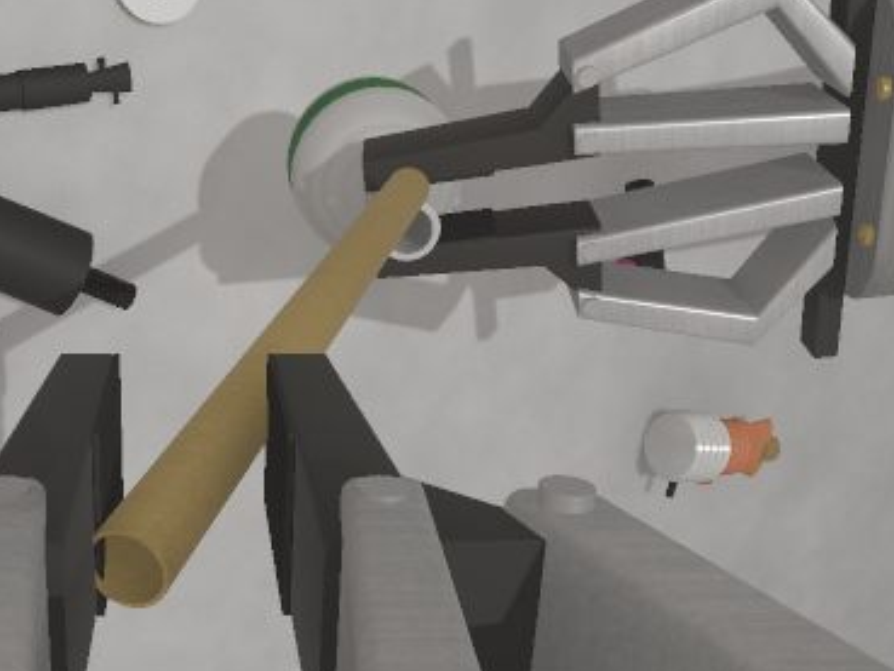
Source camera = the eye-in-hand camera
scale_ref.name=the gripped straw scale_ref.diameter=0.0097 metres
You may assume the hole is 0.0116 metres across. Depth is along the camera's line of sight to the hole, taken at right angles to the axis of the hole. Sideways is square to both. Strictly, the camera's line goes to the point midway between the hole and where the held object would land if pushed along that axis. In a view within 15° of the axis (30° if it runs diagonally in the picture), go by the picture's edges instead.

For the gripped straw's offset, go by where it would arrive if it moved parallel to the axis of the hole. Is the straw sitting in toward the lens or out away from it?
in

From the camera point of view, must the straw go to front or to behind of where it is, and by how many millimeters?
To behind, 12.0 mm

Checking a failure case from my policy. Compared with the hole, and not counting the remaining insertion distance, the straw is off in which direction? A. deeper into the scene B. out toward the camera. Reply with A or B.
B

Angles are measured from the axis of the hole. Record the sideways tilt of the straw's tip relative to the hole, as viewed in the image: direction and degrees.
Right, 17°

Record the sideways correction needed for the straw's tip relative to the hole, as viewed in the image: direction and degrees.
Left, 17°

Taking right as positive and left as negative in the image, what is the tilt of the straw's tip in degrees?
17°
